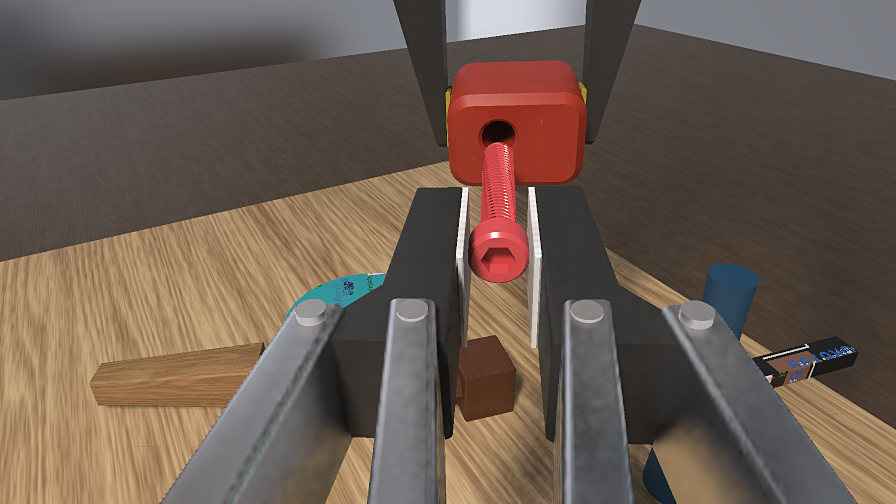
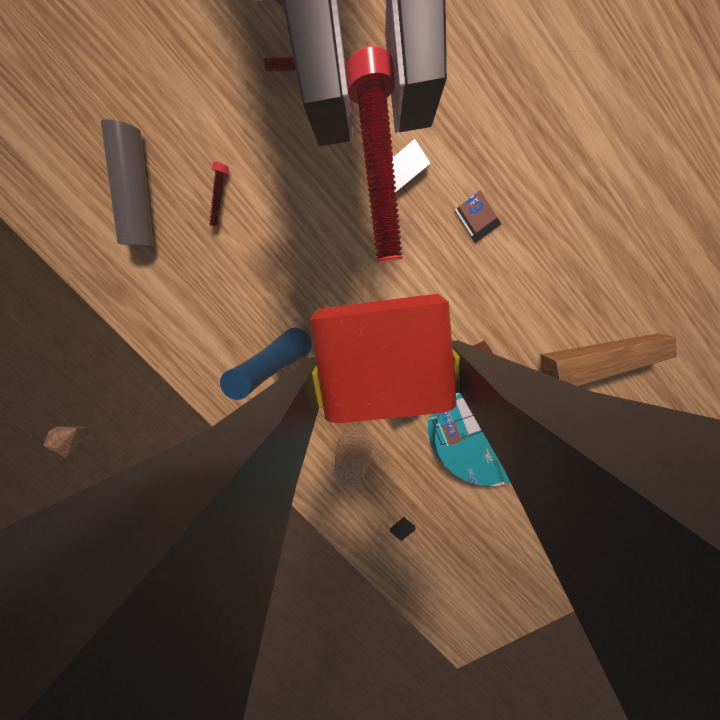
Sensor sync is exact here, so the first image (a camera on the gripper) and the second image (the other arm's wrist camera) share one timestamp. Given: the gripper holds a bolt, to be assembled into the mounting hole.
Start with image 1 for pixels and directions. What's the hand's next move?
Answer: It's lined up and straight, so guide it straight in.
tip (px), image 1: [498, 155]
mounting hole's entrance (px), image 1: [498, 138]
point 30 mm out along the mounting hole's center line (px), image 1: [498, 188]
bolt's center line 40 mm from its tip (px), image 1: [498, 235]
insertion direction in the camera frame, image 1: [0.07, -0.56, 0.82]
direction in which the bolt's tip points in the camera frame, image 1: [0.07, -0.56, 0.82]
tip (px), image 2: [389, 260]
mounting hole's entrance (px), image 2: [393, 299]
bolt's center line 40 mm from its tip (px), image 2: [372, 104]
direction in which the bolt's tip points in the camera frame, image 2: [0.13, 0.97, 0.18]
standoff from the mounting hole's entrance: 11.0 mm
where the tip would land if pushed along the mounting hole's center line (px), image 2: [393, 299]
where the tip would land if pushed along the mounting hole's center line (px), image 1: [498, 138]
